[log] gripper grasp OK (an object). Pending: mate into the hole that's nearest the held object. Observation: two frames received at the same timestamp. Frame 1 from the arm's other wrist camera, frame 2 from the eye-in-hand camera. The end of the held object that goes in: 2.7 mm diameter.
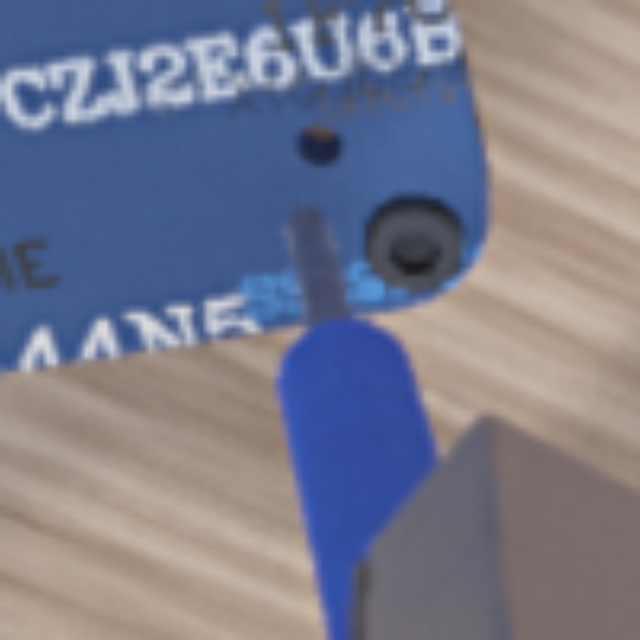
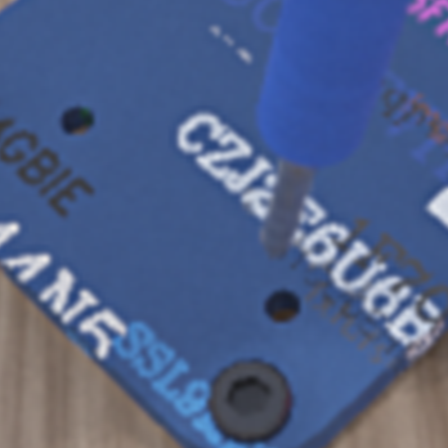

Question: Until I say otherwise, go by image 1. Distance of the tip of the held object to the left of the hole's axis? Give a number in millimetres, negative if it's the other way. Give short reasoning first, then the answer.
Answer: Leading end at (300, 203), hole at (319, 145)
Gap along the axis ≈ 7.3 mm
Pushed straight in, it lands at (307, 145)
Its miss has a component of 12.4 px left
Scale that way ≈ 15.54 px/mm
Offset = 12.4 / 15.54 = 0.8 mm
=> 0.8
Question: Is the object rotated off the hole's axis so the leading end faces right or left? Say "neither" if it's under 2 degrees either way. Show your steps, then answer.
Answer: Leading end at (300, 203)
30 mm back along its center line: (358, 434)
If it were straight, that would be at (268, 491)
The difference has a component of 83.5 px right
At about 18.96 px/mm, that's 83.5 / 18.96 = 4.4 mm
Its rear end leans asin(4.4 / 30) = 8° that way, so its leading end points left
=> left
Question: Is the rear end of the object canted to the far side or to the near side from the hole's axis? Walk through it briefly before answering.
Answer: Leading end at (300, 203)
30 mm back along its center line: (358, 434)
If it were straight, that would be at (268, 491)
The difference has a component of 60.5 px to the near side
At about 15.14 px/mm, that's 60.5 / 15.14 = 4.0 mm
Its rear end leans asin(4.0 / 30) = 8° that way, so its leading end points to the far side
=> near side
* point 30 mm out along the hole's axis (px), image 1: (291, 412)
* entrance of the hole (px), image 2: (282, 306)
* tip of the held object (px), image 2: (271, 257)
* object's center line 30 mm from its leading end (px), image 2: (325, 73)
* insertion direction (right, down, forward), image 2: [0.00, 0.53, 0.85]
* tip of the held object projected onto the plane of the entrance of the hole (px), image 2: (277, 299)
